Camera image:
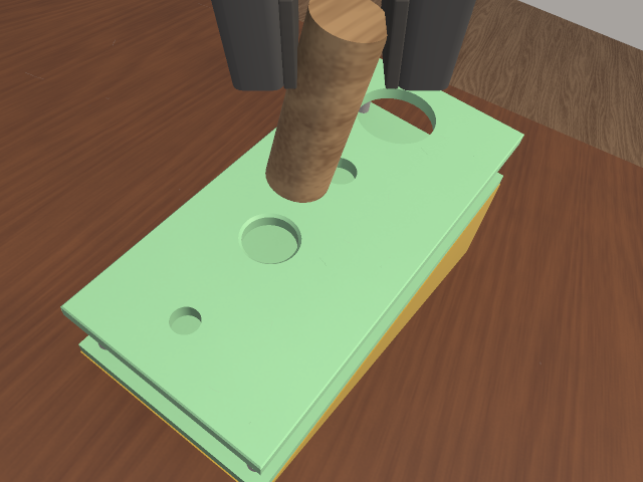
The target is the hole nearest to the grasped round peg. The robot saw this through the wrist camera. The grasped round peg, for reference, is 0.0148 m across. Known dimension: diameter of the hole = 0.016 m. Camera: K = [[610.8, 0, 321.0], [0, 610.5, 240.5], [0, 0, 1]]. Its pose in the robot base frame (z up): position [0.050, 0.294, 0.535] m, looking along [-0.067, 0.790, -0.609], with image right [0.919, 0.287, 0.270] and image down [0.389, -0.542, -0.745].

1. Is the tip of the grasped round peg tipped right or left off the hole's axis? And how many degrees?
left, 9 degrees
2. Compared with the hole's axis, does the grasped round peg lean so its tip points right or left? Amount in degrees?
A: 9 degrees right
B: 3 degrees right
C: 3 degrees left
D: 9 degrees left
D
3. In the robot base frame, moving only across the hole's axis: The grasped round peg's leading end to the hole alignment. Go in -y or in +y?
+y
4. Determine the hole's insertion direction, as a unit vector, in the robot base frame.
[0.08, 0.29, -0.95]
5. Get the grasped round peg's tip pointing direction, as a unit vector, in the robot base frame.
[-0.05, 0.23, -0.97]
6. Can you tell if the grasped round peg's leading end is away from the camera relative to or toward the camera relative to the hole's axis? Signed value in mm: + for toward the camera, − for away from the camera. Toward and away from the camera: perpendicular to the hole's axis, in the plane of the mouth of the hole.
+7.5
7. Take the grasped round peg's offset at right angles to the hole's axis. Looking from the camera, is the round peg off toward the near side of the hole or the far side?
Near side
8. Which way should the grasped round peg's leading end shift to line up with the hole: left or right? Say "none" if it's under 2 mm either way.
left
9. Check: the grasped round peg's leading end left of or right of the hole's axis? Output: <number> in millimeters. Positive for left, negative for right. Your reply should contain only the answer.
-5.7
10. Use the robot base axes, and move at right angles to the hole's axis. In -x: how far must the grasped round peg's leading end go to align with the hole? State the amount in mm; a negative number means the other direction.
+7.9
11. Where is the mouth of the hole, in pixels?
[270, 238]
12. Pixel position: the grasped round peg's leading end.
[297, 177]
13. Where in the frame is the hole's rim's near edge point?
[268, 261]
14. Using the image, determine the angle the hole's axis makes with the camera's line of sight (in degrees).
36 degrees
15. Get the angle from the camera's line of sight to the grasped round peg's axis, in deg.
44 degrees
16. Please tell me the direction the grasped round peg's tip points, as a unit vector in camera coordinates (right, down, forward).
[-0.24, 0.58, 0.78]
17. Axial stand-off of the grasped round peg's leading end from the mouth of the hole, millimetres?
34.2 mm
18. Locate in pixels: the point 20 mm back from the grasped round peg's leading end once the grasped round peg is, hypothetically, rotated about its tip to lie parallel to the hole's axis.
[304, 110]
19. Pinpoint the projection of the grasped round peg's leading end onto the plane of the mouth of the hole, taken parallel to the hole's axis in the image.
[289, 261]
